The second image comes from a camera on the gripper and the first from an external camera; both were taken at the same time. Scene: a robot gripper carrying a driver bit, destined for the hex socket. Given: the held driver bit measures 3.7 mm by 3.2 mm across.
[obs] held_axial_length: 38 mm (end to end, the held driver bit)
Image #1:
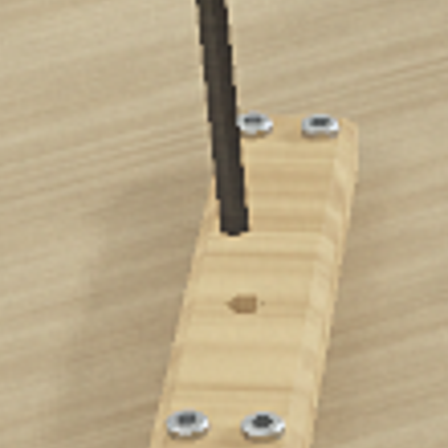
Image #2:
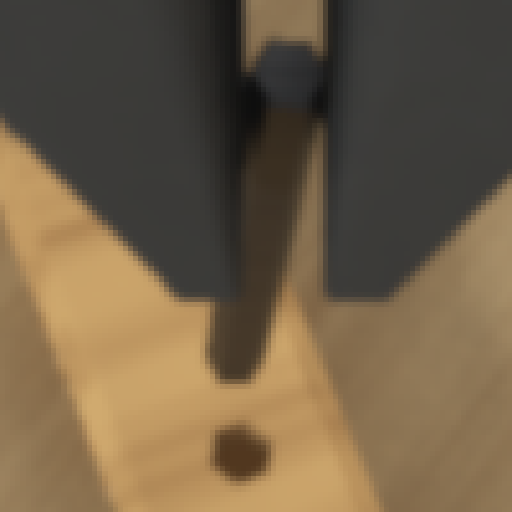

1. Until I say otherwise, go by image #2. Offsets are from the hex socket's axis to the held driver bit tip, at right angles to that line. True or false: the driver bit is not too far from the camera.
False
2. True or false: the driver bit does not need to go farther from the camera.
True
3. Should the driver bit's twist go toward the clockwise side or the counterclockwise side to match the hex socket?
counterclockwise
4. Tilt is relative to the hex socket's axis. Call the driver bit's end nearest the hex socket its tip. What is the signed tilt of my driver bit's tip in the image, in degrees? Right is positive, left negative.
-3°
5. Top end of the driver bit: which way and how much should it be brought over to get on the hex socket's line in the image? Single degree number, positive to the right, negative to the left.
-3°
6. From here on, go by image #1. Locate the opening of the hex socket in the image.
[245, 304]
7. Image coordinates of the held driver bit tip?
[235, 229]
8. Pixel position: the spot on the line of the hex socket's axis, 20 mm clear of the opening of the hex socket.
[239, 143]
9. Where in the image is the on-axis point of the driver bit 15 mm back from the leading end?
[222, 107]
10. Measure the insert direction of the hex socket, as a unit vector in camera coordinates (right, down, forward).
[0.02, 0.84, 0.55]
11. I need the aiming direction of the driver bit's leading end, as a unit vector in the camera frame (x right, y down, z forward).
[0.07, 0.84, 0.55]
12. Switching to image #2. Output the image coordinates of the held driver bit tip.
[234, 359]
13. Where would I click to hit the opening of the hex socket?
[241, 452]
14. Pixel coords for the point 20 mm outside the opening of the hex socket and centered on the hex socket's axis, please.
[245, 357]
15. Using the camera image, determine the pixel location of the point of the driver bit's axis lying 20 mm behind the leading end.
[259, 232]
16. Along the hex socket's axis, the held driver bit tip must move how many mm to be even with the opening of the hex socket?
10.9 mm
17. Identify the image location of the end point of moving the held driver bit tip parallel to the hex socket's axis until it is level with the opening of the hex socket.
[233, 411]
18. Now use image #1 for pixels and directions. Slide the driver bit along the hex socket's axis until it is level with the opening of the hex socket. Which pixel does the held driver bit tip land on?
[238, 316]
